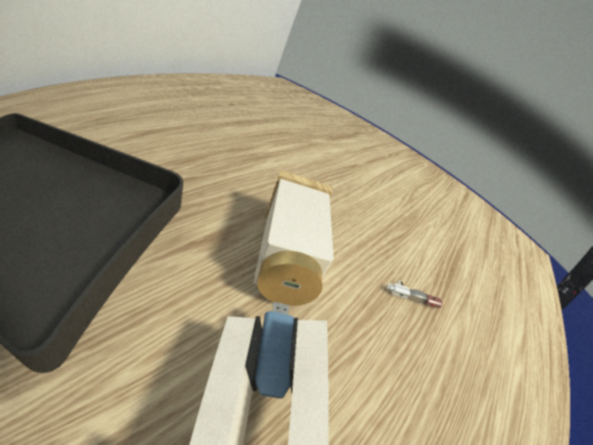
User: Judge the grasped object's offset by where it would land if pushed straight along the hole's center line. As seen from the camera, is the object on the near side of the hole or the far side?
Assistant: near
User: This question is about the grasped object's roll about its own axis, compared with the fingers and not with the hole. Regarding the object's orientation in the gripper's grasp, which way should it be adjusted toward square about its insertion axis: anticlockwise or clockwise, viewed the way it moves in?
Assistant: Anticlockwise
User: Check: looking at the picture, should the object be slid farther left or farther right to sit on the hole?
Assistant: Farther right
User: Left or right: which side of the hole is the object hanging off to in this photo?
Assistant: left
